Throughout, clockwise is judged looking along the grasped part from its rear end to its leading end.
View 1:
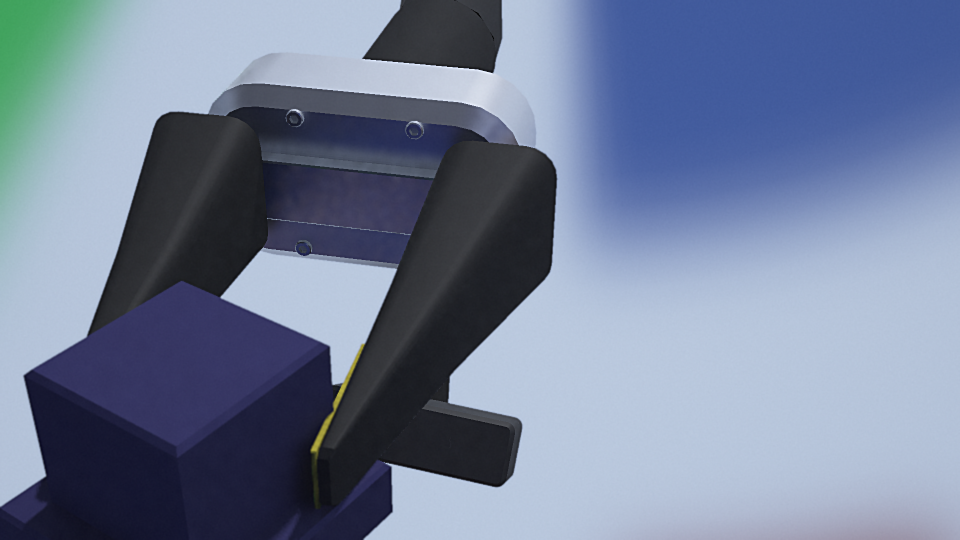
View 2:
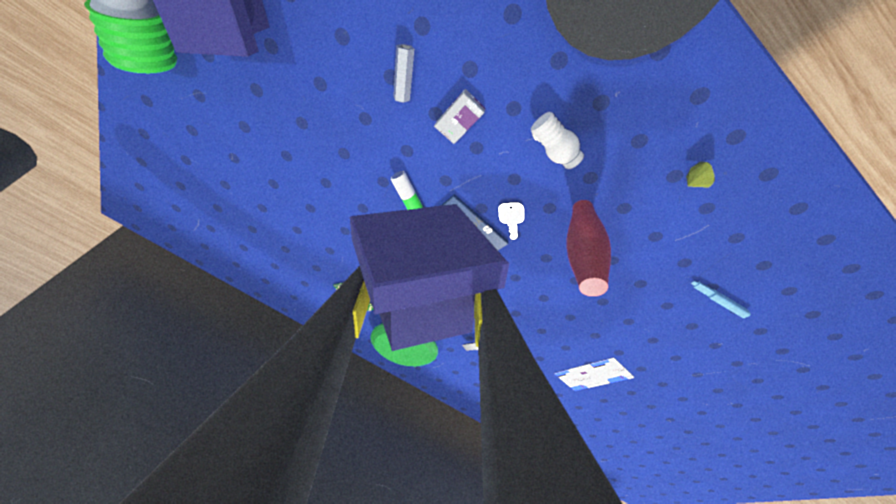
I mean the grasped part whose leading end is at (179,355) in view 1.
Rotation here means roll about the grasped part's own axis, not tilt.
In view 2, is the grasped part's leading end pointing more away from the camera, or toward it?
Away
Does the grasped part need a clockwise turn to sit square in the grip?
Yes
